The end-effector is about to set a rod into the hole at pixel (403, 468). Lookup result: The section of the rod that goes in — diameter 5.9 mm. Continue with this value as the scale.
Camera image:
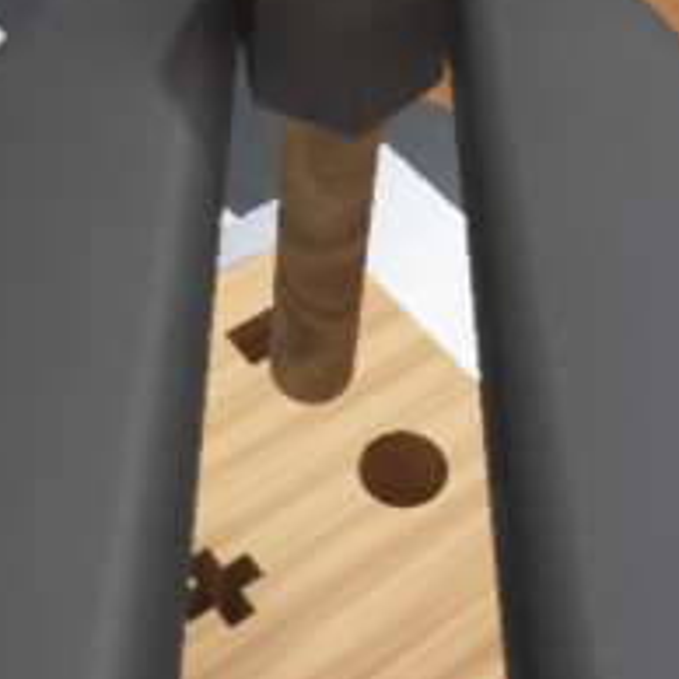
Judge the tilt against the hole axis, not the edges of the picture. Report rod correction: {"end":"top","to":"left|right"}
{"end":"top","to":"left"}
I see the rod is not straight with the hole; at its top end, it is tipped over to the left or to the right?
It is tipped to the right.
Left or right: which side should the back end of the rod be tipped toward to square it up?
Left
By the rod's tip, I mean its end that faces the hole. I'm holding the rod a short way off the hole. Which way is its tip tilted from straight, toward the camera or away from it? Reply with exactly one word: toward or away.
away
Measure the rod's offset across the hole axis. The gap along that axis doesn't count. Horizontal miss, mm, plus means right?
-7 mm
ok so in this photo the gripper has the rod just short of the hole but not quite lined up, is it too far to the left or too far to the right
too far to the left
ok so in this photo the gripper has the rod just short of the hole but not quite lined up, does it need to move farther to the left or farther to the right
farther to the right
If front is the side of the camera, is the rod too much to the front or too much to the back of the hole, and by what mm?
Too much to the front, 5 mm.
